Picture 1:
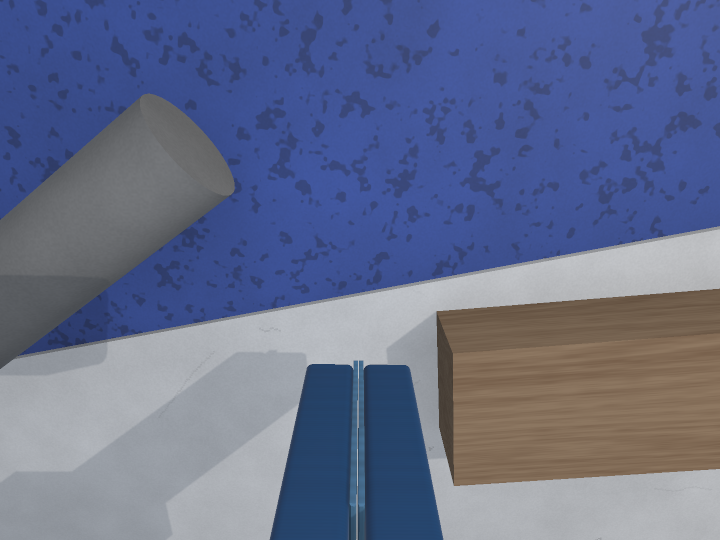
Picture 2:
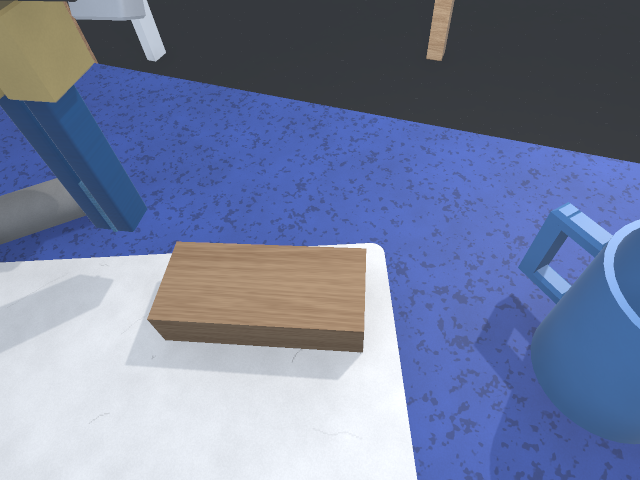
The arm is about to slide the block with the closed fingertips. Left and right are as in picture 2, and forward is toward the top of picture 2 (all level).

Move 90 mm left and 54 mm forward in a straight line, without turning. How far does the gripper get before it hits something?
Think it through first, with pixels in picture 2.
Path of the gripper's tip: [123, 219] to [19, 165]
Height above the table: 45 mm to 45 mm
Nothing is in the way.
Answer: All the way
